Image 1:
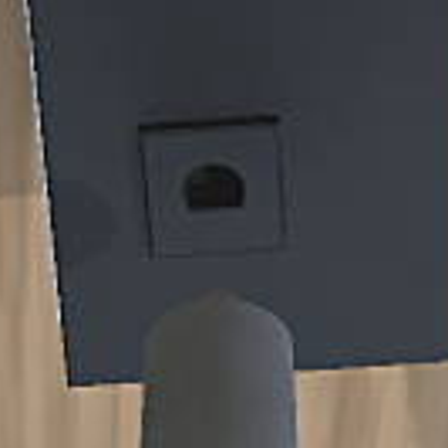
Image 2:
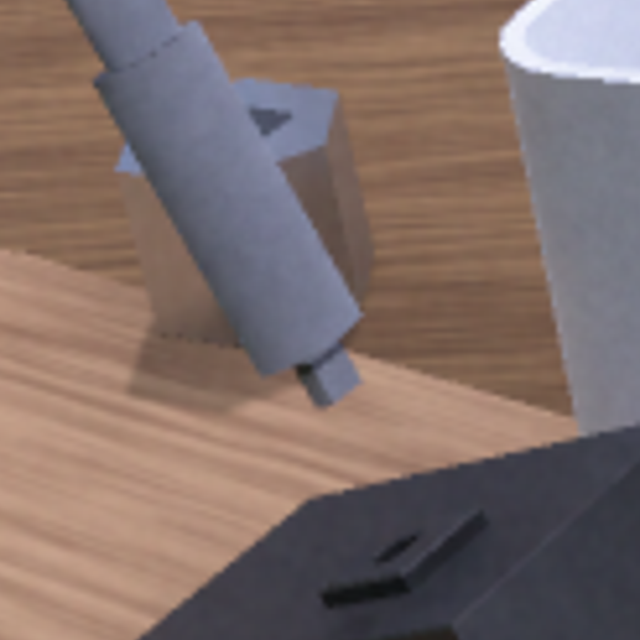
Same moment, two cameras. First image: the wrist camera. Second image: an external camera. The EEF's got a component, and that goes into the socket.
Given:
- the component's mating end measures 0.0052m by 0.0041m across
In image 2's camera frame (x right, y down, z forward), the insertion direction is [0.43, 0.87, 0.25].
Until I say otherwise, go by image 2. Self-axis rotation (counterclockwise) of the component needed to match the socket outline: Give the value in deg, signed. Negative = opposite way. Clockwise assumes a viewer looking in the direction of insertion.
4.0

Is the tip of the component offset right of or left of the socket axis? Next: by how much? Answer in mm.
right, 2.2 mm

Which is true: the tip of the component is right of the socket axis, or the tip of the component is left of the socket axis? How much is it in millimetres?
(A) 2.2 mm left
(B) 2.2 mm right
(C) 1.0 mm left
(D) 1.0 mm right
B

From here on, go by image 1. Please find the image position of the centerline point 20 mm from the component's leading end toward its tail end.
(219,436)

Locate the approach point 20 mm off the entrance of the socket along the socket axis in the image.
(216,294)

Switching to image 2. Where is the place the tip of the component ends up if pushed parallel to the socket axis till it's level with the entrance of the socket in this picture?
(421,543)

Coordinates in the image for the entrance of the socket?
(397,547)

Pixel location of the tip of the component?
(339,395)

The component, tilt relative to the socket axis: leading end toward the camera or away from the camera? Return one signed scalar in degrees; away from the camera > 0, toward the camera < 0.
0.4

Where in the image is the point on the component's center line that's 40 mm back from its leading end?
(134,33)

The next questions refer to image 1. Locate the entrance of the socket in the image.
(213,193)

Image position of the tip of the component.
(218,315)

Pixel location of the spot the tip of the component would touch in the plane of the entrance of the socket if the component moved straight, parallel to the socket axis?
(216,228)

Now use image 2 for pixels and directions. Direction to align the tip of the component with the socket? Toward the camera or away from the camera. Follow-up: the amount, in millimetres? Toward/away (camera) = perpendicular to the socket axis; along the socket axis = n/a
away, 2.8 mm
